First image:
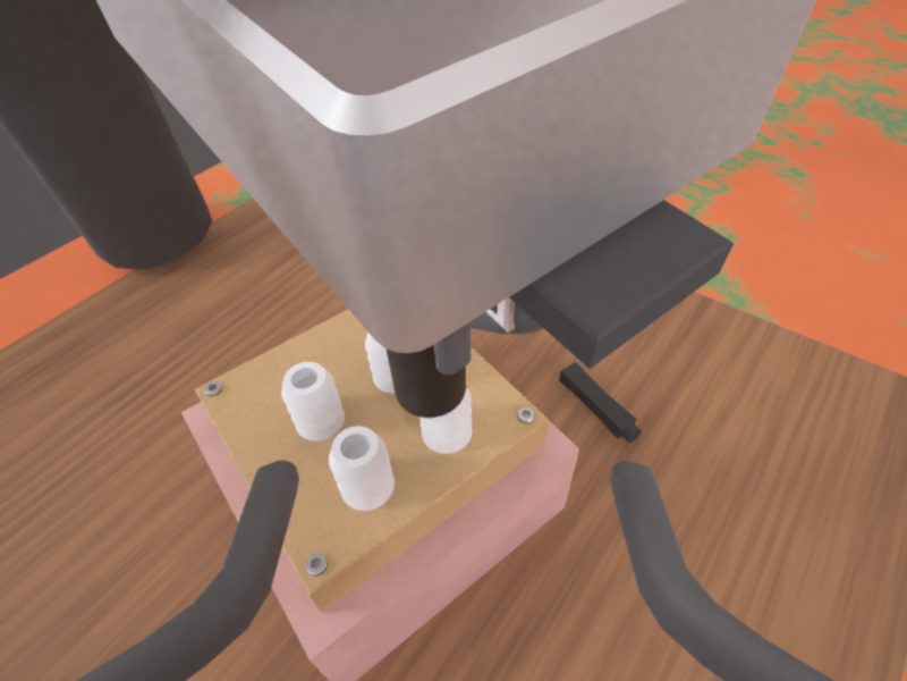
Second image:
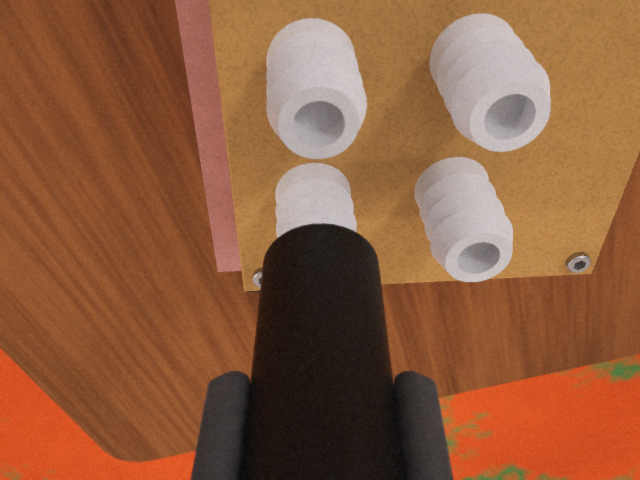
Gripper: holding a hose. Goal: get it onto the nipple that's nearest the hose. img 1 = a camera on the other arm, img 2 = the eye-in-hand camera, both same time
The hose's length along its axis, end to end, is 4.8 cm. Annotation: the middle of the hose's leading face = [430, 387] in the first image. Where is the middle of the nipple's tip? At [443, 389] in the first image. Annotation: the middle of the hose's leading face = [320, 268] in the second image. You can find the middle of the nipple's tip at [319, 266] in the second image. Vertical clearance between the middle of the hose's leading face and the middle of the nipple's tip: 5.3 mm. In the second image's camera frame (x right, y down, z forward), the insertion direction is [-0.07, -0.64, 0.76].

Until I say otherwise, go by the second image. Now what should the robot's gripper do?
Tilt the hose's tail end 3° to the right and 2° further from the camera, pivoting on its leading end. Shift the hose 4.5 mm further from the camera. Then push it straight on.
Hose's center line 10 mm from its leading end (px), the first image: [428, 367]
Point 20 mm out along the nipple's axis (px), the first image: [439, 346]
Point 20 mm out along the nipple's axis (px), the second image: [327, 349]
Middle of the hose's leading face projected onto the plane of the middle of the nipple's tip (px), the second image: [319, 248]
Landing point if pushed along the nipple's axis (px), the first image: [431, 397]
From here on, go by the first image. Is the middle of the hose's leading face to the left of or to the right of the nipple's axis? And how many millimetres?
3.7 mm left
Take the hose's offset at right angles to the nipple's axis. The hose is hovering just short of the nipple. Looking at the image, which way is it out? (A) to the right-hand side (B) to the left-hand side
B
